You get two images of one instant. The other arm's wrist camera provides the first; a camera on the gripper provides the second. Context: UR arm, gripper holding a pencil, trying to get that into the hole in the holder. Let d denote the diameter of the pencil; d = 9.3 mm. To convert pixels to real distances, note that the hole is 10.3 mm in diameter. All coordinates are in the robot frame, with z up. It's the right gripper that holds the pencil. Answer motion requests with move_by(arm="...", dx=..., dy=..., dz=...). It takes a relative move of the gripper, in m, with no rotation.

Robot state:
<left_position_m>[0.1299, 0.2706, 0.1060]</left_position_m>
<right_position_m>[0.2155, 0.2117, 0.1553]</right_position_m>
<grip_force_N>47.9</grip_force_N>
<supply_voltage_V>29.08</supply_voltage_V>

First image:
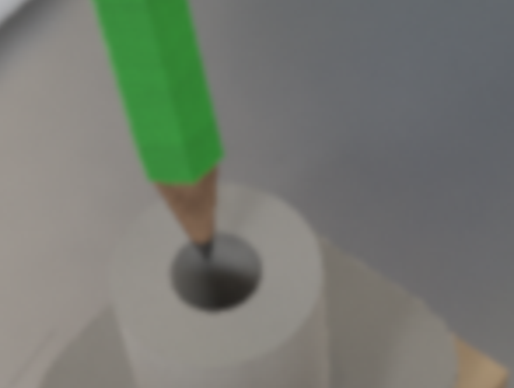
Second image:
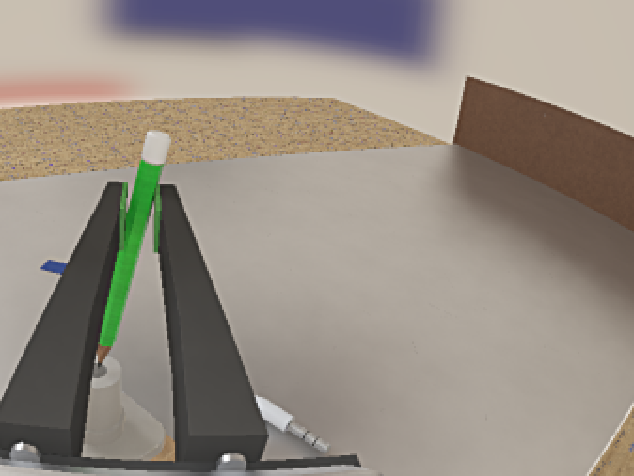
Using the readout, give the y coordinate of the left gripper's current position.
0.2706 m
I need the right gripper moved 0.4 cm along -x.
move_by(arm="right", dx=-0.0040, dy=0.0000, dz=0.0000)
